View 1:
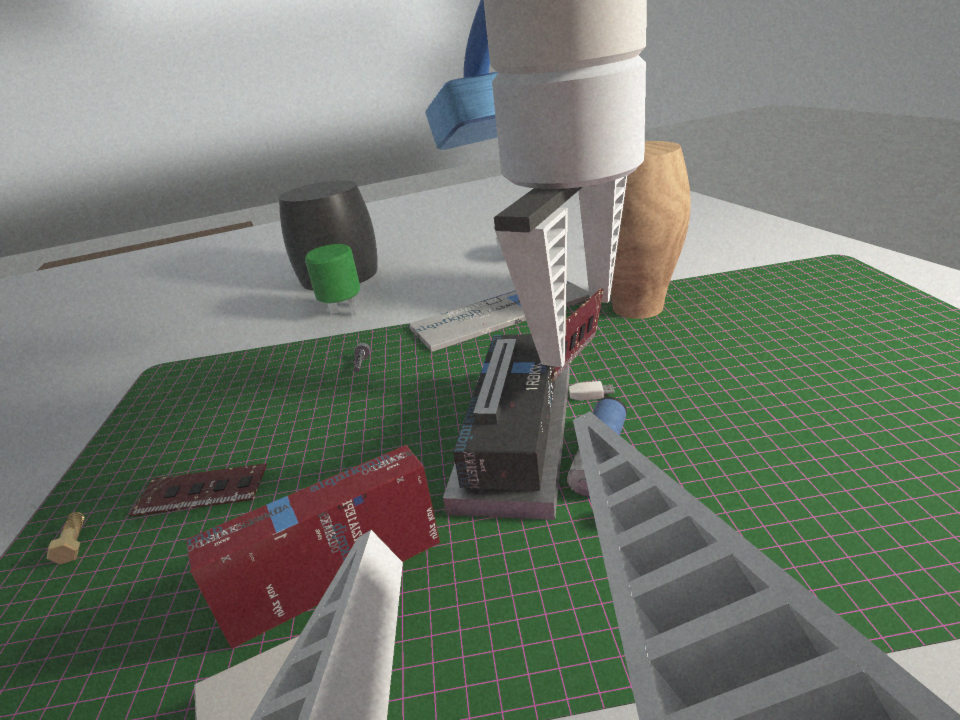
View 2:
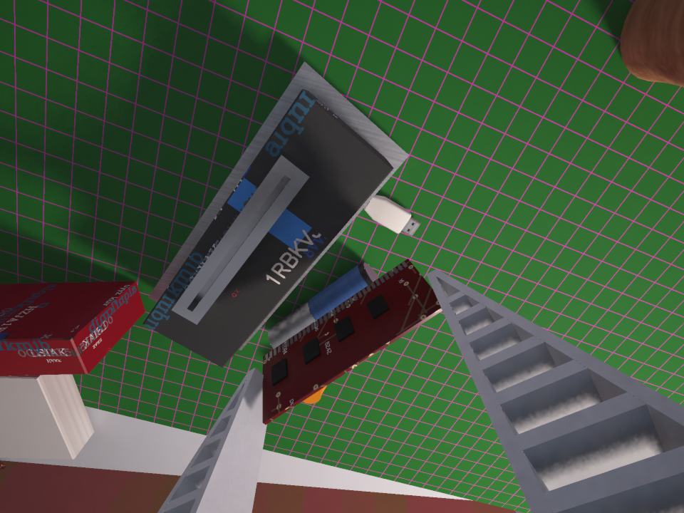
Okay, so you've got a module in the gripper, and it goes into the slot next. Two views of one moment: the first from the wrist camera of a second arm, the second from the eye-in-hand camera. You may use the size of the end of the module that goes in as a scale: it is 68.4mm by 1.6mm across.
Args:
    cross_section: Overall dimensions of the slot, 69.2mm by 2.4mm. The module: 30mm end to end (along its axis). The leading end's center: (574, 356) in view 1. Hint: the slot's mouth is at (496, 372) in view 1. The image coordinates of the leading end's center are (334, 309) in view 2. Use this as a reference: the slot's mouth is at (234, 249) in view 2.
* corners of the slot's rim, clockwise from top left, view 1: (503, 343), (507, 343), (488, 407), (483, 407)
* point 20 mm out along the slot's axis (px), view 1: (492, 341)
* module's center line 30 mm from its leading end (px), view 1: (583, 305)
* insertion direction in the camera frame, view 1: [0.12, 0.86, 0.49]
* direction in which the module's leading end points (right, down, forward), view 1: [-0.07, 0.89, 0.45]
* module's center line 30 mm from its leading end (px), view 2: (352, 367)
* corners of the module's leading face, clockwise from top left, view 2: (265, 354), (404, 260), (406, 263), (268, 356)
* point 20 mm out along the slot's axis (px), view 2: (216, 274)
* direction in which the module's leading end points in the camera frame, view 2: [-0.20, -0.45, 0.87]
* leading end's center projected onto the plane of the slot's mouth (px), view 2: (334, 300)
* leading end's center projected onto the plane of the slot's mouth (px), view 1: (575, 366)
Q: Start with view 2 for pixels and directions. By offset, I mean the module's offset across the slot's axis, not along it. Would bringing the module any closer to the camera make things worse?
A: No
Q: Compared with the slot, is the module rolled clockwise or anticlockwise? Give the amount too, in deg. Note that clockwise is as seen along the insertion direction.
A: clockwise, 17°
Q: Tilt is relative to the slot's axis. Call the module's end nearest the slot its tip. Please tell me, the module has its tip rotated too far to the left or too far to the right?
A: Too far to the left.
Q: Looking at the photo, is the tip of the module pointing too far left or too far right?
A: It's pointing too far left.
